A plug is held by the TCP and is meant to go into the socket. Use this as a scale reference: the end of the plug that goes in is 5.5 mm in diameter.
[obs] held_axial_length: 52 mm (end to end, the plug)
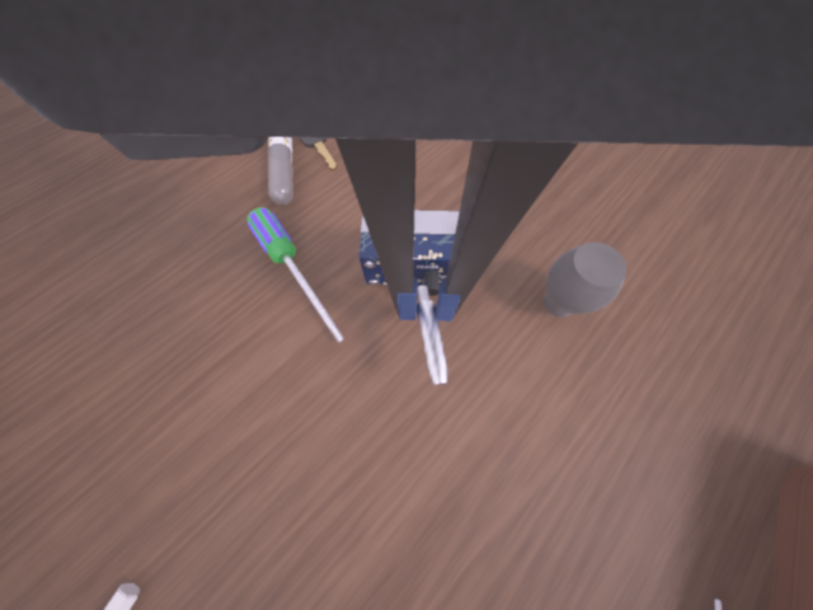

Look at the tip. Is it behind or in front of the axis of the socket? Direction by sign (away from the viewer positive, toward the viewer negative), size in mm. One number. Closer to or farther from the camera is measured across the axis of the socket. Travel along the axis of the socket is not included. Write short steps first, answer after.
Tip at (421, 287), socket at (431, 292)
Gap along the axis ≈ 2.3 mm
Pushed straight in, it lands at (421, 283)
Its miss has a component of 9.1 px toward the viewer
Scale that way ≈ 0.83 px/mm
Offset = 9.1 / 0.83 = 11.0 mm
So: -11.0
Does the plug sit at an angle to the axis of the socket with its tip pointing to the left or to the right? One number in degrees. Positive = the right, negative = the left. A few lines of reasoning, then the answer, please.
Tip at (421, 287)
50 mm back along its center line: (439, 381)
If it were straight, that would be at (420, 385)
The difference has a component of 19.6 px to the right
At about 2.24 px/mm, that's 19.6 / 2.24 = 8.8 mm
Its rear end leans asin(8.8 / 50) = 10° that way, so its tip points to the left
So: -10
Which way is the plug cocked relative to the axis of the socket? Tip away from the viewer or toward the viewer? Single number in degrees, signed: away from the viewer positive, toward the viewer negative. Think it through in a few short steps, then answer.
If it were straight, the plug would be seen about 64° from end-on
It's seen about 56° from end-on
Its rear end leans 64 - 56 = 8° toward the viewer, so its tip points away from the viewer
So: 8
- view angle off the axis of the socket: 65°
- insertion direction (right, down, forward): [0.03, -0.92, 0.39]
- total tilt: 13°
